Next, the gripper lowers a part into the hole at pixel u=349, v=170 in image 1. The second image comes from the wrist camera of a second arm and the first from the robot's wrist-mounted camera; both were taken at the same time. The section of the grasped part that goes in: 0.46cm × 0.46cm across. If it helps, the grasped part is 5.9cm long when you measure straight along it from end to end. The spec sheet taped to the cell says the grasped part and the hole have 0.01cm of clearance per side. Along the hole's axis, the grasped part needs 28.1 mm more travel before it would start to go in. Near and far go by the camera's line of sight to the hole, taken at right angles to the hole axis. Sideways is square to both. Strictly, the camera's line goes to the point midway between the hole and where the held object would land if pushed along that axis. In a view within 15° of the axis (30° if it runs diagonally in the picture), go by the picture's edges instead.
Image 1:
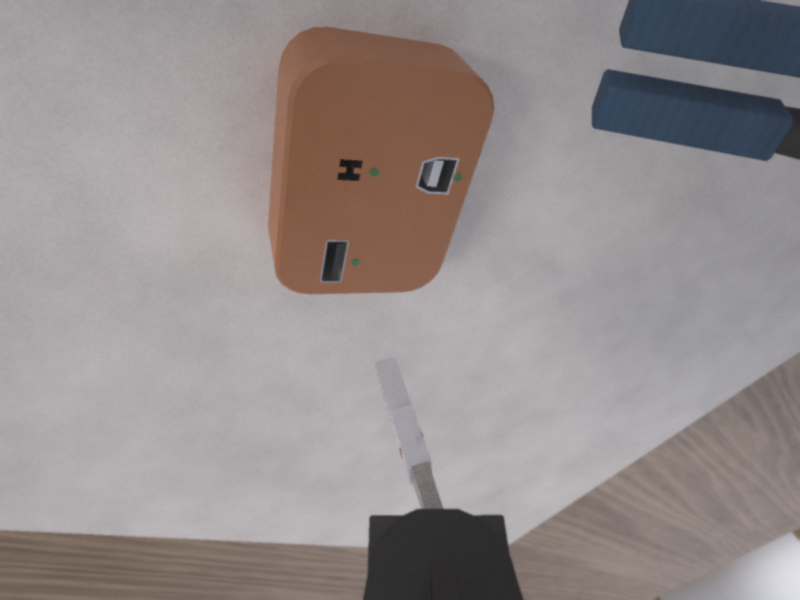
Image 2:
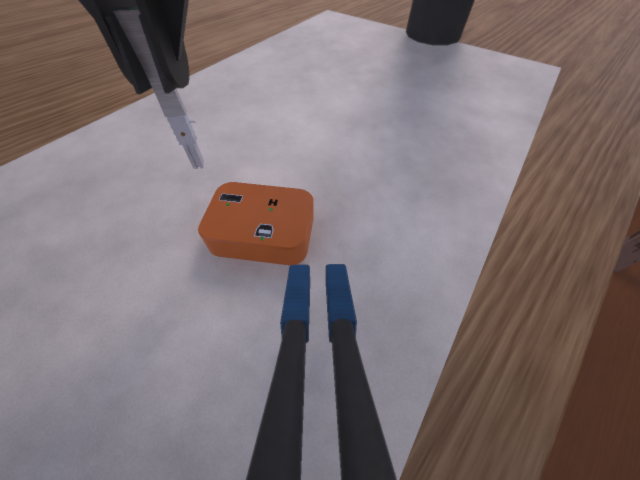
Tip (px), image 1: (384, 364)
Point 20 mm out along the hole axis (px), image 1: (372, 225)
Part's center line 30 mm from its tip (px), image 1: (427, 493)
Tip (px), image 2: (199, 166)
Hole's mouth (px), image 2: (273, 202)
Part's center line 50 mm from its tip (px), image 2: (144, 42)
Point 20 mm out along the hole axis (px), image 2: (268, 175)
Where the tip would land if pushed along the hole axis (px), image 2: (217, 205)
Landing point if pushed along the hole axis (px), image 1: (357, 279)

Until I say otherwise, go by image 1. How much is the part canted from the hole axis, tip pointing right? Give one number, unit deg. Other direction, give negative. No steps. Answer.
0.0

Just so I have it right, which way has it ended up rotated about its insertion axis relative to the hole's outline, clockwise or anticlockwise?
Anticlockwise

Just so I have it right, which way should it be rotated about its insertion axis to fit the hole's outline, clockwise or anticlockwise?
Clockwise

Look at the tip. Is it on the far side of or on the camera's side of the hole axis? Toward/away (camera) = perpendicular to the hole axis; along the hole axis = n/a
Far side

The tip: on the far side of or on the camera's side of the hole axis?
Far side

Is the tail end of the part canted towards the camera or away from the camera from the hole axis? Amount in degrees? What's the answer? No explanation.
0.0°
